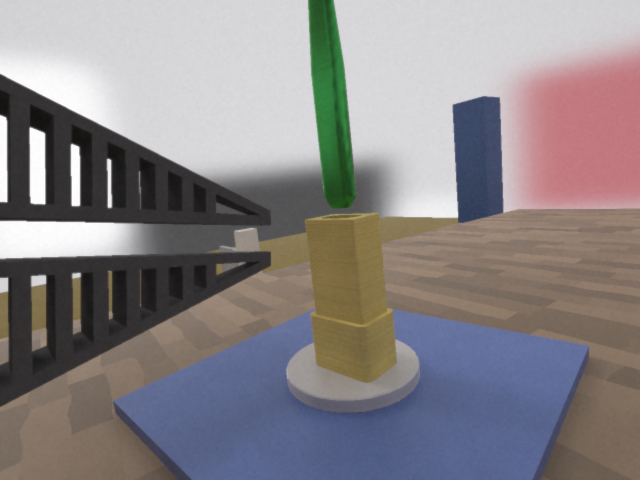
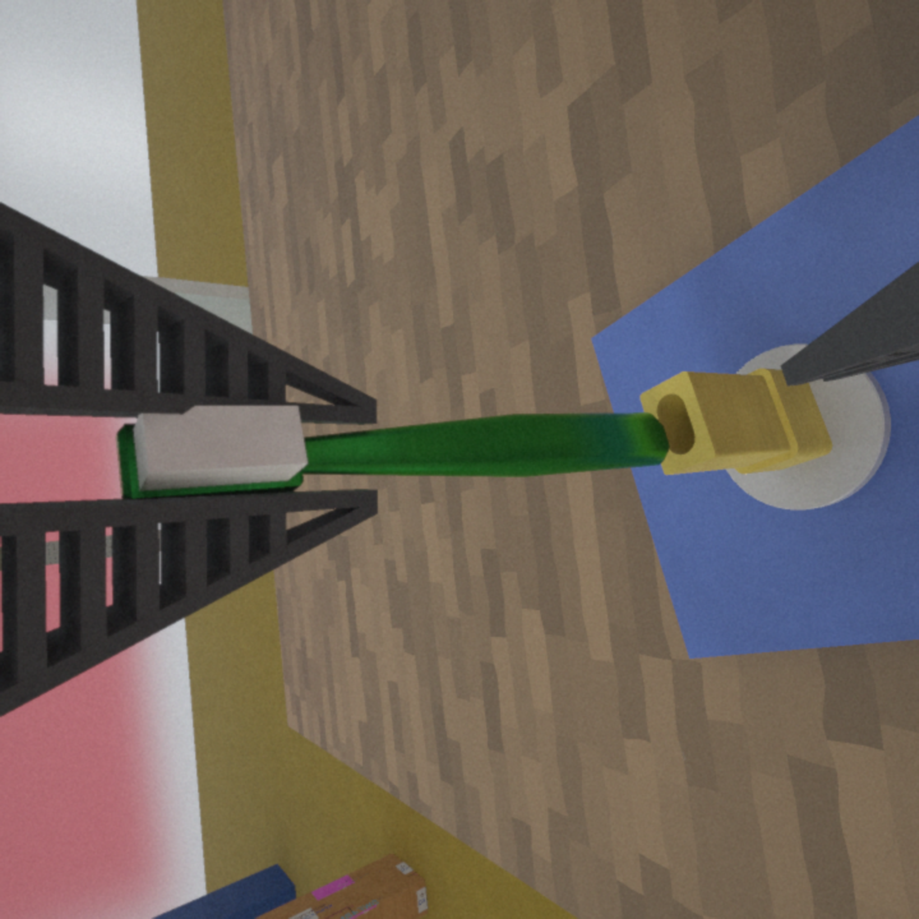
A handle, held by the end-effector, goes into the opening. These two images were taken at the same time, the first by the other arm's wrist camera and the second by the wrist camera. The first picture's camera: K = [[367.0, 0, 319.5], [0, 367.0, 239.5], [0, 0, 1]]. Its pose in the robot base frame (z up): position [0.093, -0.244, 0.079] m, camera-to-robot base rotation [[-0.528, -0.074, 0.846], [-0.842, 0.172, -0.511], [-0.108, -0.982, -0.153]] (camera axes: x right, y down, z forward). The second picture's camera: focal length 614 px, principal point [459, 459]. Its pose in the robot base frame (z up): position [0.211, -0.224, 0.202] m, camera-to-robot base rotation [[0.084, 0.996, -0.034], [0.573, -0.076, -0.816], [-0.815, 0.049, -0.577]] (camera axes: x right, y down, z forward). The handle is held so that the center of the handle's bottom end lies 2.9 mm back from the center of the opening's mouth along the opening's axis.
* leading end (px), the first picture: [341, 207]
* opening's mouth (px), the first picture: [341, 216]
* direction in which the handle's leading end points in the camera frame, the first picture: [0.11, 0.98, 0.15]
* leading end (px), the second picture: [660, 438]
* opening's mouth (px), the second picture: [675, 424]
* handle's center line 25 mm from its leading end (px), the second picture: [593, 441]
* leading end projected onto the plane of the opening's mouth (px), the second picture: [667, 438]
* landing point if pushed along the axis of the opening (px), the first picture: [341, 215]
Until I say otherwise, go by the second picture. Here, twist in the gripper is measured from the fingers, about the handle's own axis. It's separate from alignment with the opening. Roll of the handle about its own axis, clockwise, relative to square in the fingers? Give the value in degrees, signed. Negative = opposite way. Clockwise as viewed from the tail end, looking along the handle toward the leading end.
-18
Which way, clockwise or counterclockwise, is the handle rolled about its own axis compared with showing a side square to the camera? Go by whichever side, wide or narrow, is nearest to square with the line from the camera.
counterclockwise
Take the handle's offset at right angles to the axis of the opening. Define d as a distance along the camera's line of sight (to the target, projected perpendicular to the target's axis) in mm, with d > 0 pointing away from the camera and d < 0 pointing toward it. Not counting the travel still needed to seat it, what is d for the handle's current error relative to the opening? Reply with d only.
2.4
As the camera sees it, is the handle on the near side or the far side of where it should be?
the far side
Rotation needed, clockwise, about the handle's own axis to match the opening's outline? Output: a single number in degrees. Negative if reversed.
-1
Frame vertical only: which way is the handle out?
Toward the bottom
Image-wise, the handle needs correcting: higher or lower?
Higher
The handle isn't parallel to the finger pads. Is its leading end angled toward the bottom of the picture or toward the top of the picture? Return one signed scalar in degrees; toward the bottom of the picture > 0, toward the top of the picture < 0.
-2
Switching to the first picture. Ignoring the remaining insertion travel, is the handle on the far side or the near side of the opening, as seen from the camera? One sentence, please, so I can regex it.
It is on the far side.
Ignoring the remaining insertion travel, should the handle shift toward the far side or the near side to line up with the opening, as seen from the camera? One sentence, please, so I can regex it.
It should shift toward the near side.
